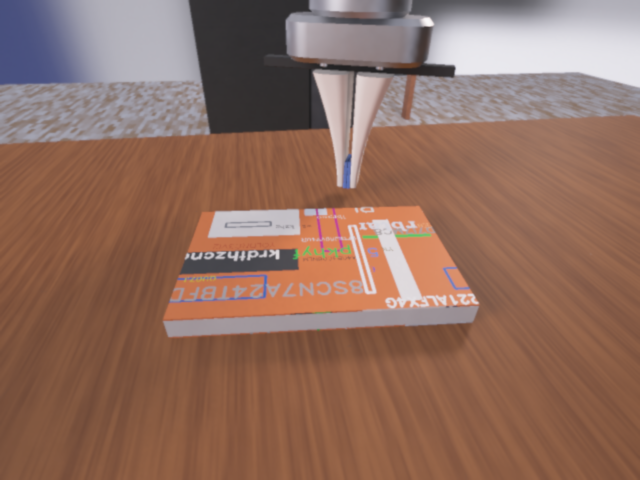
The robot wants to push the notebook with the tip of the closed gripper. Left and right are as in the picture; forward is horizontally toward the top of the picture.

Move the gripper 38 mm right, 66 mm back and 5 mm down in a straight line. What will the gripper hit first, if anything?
The notebook
